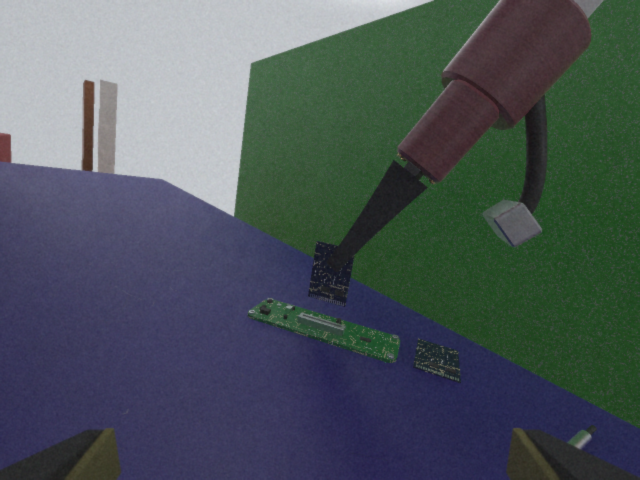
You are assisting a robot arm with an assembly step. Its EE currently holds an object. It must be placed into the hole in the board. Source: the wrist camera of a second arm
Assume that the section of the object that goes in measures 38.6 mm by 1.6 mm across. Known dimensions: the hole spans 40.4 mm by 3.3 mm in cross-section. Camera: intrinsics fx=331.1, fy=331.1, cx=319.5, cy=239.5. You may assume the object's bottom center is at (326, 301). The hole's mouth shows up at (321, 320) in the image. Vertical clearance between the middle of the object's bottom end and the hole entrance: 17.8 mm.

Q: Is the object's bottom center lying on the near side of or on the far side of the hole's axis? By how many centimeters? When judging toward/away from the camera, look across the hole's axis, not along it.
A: Hard to tell from this view: somewhere between 0.1 cm to the near side and 0.9 cm to the far side. I'd look again from closer, or from another side.
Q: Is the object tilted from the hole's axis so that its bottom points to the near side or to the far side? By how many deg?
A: 2 degrees to the far side
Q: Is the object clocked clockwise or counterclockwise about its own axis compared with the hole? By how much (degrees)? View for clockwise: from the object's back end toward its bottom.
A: 0 degrees
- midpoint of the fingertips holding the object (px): (332, 266)
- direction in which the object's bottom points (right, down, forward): [-0.15, 0.96, 0.24]
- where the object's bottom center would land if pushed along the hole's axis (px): (323, 318)
